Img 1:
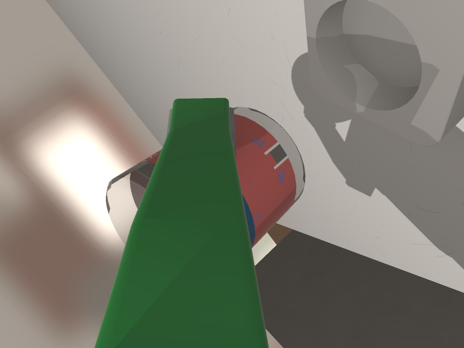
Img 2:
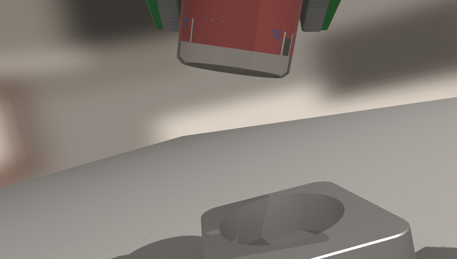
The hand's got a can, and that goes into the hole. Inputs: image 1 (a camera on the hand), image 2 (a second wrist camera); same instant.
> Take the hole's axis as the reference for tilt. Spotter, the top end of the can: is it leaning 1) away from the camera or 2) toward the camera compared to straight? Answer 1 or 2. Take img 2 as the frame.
2
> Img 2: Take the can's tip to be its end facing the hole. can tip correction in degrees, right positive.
20.8
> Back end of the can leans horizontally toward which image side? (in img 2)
Right
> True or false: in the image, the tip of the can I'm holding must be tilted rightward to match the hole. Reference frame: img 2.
True
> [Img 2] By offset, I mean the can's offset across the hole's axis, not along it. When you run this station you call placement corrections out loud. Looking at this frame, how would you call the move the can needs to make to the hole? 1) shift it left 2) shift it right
2
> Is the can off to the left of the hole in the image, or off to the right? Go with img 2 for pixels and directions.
It's off to the left.
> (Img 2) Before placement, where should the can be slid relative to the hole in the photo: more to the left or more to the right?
It should be slid more to the right.
